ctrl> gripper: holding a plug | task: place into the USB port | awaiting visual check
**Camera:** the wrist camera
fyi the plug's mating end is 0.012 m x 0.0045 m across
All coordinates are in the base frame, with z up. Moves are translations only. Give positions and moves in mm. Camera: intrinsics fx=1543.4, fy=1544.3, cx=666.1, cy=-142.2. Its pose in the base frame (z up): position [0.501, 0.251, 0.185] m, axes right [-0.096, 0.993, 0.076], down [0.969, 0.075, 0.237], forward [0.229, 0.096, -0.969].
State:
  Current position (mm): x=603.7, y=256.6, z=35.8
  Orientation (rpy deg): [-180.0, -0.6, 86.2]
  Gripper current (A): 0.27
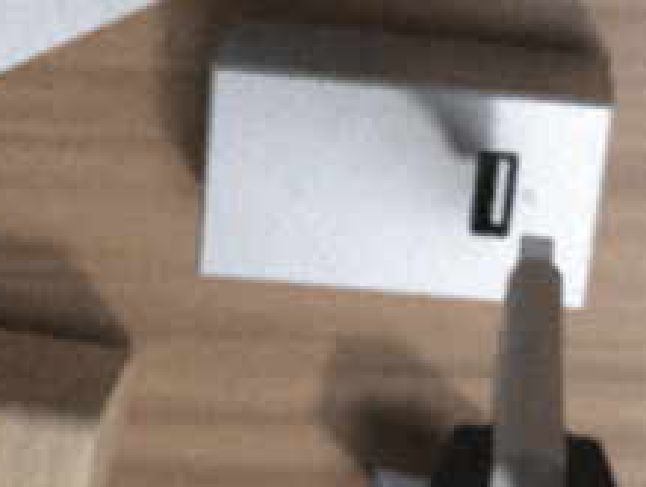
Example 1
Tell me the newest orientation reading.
[-180.0, -0.6, 86.2]

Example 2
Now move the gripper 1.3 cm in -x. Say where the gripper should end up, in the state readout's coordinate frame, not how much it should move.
x=590.7, y=256.6, z=35.8

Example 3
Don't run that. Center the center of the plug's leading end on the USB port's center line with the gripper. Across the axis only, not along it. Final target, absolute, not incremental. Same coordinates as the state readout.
x=600.1, y=250.8, z=35.8
